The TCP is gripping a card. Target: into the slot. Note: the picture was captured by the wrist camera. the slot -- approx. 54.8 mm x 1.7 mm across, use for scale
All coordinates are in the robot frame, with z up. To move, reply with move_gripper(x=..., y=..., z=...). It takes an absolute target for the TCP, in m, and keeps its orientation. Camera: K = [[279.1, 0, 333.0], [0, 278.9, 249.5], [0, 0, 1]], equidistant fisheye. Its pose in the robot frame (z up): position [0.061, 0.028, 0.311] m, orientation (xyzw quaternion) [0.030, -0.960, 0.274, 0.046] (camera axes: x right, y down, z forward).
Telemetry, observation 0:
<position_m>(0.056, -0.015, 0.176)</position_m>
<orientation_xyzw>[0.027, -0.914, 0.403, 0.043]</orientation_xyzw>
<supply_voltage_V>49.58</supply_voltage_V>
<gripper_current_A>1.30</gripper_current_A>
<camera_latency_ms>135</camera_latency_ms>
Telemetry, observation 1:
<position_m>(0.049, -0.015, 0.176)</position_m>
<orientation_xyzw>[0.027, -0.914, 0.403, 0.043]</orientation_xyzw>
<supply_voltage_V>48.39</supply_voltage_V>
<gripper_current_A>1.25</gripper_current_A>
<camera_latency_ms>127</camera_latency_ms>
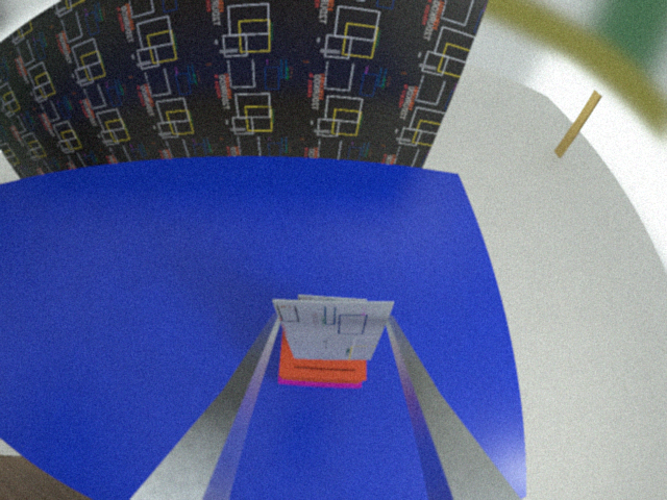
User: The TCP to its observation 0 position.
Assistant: move_gripper(x=0.056, y=-0.015, z=0.176)
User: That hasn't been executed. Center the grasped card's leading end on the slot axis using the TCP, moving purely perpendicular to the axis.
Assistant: move_gripper(x=0.050, y=-0.015, z=0.176)
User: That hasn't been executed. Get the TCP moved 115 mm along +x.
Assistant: move_gripper(x=0.164, y=-0.015, z=0.176)
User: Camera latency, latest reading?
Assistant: 127 ms
